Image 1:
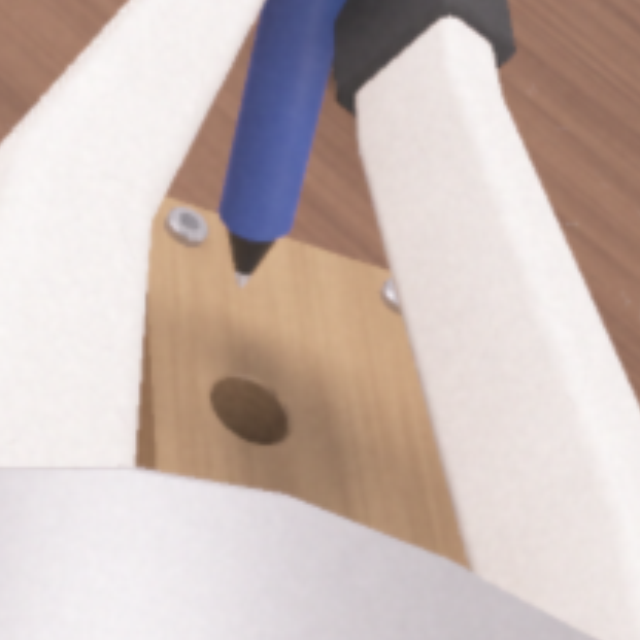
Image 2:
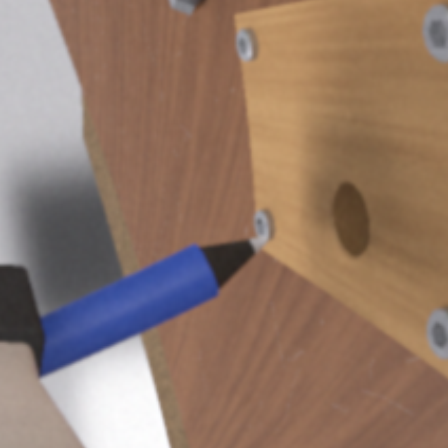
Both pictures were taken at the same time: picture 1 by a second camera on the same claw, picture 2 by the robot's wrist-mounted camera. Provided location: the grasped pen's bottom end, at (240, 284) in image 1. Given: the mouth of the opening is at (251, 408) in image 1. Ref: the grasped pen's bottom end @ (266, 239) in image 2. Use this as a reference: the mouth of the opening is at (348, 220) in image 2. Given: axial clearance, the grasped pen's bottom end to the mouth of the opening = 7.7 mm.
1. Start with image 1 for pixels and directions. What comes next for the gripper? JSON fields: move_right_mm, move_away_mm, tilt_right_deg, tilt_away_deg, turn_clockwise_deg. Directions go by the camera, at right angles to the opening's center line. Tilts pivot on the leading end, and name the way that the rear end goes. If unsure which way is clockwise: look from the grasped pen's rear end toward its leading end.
{"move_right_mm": 9.5, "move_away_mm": -8.3, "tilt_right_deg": 17, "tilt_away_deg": 6, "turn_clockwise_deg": 0}
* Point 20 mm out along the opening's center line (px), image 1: (334, 297)
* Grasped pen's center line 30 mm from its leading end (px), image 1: (287, 77)
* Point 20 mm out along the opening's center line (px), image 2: (218, 246)
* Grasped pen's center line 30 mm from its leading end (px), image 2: (88, 325)
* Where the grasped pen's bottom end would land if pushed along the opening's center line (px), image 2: (309, 230)
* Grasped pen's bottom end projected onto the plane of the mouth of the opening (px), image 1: (211, 326)
